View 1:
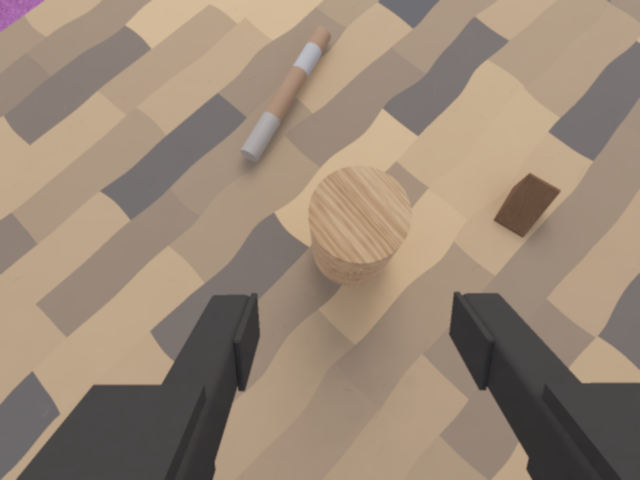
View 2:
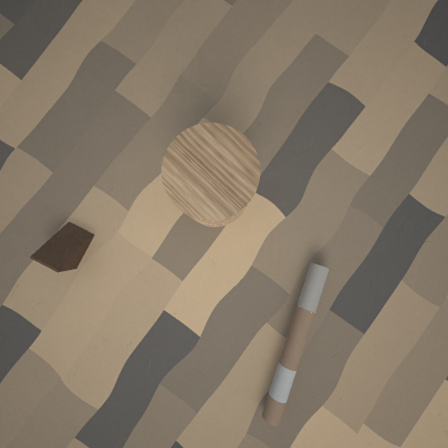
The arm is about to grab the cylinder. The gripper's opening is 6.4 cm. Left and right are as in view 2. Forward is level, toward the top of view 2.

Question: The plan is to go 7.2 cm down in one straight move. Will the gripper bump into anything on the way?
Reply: No
